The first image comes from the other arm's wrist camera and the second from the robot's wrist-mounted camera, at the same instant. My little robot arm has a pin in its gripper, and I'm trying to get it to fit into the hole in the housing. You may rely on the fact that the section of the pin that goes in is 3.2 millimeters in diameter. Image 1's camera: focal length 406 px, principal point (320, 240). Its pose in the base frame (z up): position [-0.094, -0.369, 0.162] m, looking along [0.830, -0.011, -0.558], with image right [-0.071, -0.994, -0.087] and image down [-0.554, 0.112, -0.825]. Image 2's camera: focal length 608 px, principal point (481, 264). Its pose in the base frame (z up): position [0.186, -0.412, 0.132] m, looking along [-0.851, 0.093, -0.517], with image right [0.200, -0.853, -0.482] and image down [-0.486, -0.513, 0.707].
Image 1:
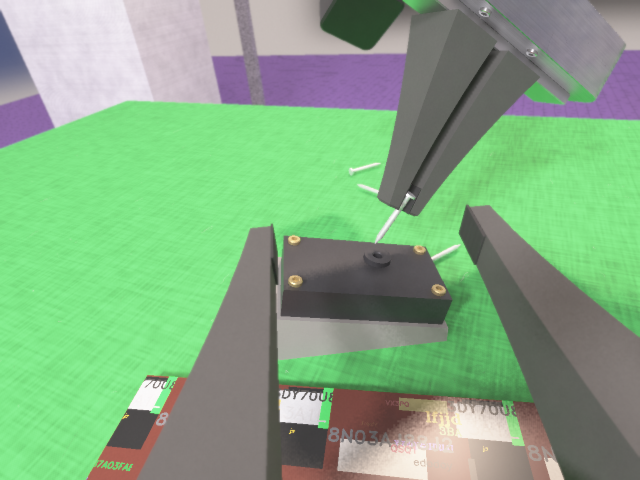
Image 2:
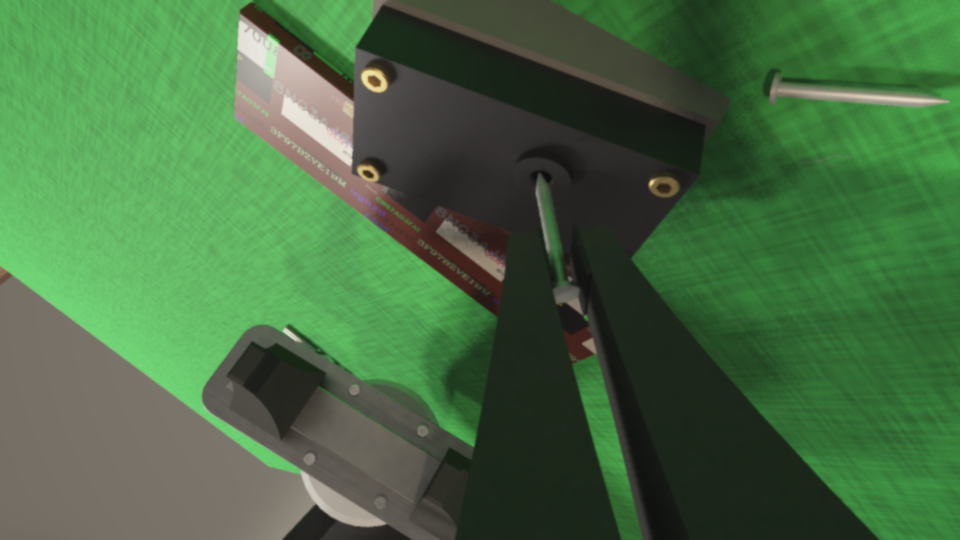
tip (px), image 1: (374, 243)
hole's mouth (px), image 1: (377, 255)
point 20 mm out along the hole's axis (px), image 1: (386, 222)
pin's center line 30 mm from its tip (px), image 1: (407, 196)
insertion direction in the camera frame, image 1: [-0.14, 0.83, 0.54]
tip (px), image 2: (539, 173)
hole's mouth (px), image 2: (541, 179)
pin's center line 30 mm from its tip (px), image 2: (561, 286)
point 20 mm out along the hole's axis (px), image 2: (521, 244)
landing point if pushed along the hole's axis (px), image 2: (542, 163)
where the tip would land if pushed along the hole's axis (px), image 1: (373, 248)
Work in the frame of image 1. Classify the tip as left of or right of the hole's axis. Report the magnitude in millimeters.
left, 3 mm
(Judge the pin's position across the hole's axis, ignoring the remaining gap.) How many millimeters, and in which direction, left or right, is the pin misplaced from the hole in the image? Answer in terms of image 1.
3 mm, left
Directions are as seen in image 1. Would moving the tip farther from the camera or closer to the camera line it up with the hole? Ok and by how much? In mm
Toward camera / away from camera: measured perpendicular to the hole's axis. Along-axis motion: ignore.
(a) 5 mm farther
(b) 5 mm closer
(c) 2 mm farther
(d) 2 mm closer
b
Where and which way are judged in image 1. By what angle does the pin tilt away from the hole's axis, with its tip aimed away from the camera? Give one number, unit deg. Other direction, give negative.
-11
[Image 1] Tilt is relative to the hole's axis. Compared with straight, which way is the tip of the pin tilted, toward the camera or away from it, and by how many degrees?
Toward the camera, 11°
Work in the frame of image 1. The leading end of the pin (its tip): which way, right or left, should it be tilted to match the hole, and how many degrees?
Right, 19°
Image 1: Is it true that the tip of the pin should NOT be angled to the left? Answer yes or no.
yes
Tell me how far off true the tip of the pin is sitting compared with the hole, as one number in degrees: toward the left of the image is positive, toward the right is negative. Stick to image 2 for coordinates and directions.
22°
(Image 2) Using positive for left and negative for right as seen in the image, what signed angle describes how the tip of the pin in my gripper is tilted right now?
22°
